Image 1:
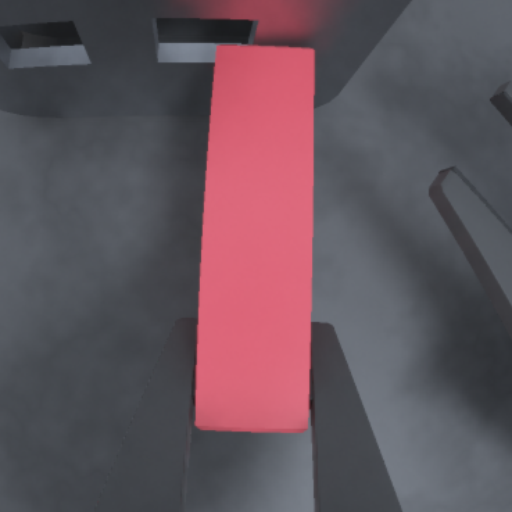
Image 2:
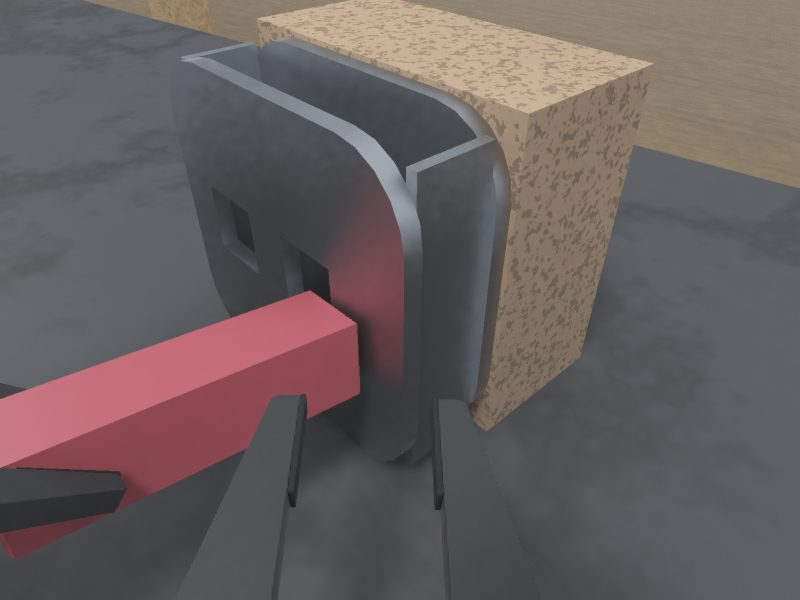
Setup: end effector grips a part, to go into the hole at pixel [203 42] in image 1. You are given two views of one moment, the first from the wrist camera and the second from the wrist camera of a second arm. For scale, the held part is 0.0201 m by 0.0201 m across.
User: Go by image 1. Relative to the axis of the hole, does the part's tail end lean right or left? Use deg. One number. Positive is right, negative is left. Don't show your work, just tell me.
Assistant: -3
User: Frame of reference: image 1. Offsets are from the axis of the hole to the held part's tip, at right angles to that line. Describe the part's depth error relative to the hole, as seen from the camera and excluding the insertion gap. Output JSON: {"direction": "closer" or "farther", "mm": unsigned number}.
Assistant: {"direction": "farther", "mm": 9.6}
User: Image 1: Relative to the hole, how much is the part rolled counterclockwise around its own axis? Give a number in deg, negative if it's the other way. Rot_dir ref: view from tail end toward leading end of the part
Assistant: +7
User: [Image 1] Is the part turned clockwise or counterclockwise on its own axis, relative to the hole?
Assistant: counterclockwise
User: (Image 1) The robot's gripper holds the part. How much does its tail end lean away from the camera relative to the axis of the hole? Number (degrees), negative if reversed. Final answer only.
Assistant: -5
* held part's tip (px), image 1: [264, 67]
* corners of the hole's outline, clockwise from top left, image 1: [151, 18], [259, 20], [247, 63], [157, 62]
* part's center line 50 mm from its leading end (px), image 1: [255, 292]
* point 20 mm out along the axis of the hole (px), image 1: [202, 133]
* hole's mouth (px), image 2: [307, 285]
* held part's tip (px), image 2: [337, 340]
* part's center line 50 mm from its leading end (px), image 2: [130, 426]
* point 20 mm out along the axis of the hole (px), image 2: [237, 319]
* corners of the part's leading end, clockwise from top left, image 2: [315, 293], [357, 324], [360, 387], [320, 354]
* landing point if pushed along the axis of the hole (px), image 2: [342, 337]
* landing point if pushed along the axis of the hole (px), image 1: [264, 60]
